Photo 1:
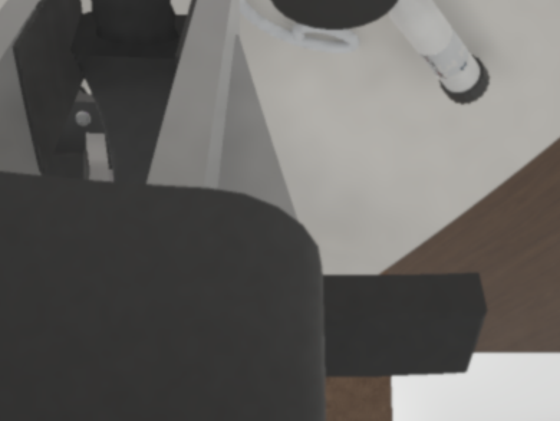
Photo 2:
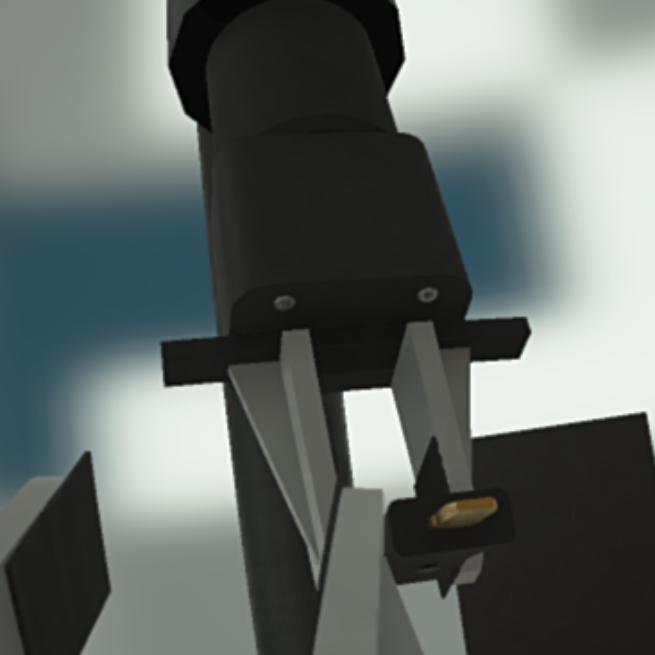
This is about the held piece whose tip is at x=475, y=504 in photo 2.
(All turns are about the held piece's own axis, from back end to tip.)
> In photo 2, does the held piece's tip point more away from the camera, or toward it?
Toward
